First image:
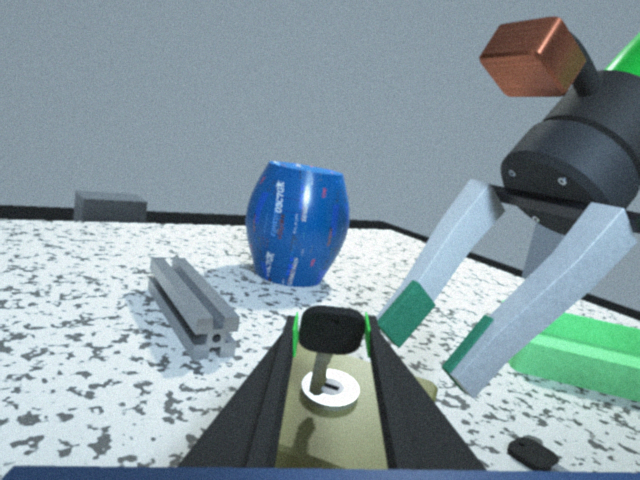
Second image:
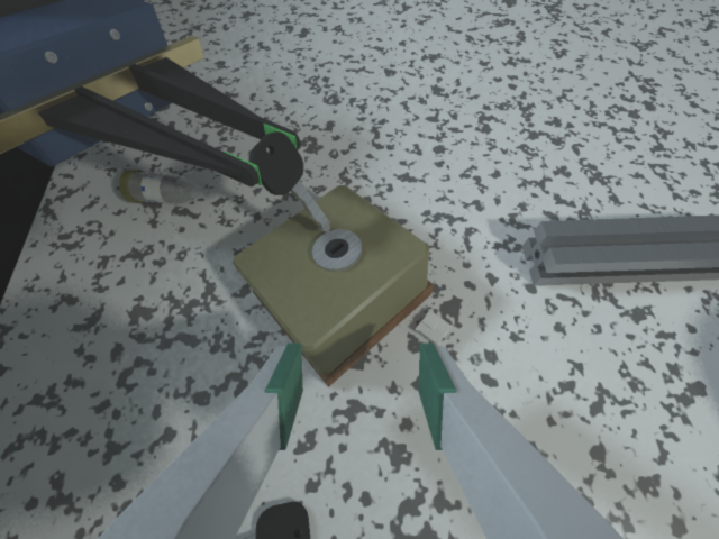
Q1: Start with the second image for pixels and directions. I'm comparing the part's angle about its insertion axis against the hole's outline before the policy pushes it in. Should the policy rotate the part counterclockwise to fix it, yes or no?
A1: No.
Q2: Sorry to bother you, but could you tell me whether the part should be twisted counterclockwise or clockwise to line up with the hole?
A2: Clockwise
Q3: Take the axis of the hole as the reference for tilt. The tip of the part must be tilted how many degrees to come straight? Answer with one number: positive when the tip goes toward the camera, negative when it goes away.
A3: -14°
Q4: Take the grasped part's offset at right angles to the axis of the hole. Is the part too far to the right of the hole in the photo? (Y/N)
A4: N
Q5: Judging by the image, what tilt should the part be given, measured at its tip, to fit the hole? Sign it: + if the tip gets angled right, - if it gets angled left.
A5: -16°
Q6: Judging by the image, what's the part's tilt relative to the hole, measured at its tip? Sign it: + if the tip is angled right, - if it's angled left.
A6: 16°
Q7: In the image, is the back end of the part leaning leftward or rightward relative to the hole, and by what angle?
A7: Leftward, 16°
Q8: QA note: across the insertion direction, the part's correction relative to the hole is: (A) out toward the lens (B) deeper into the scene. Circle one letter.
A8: A
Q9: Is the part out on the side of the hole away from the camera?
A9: Yes
